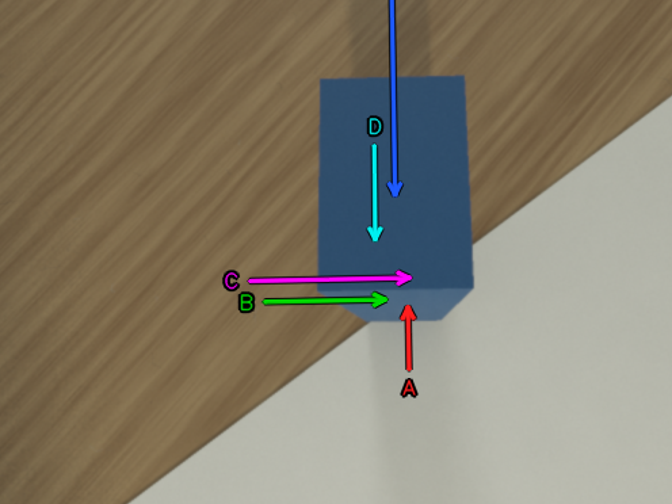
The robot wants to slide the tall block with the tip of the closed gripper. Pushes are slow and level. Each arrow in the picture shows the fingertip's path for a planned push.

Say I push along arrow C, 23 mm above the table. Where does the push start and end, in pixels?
From (250, 281) to (409, 277)

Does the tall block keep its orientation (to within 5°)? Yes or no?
No
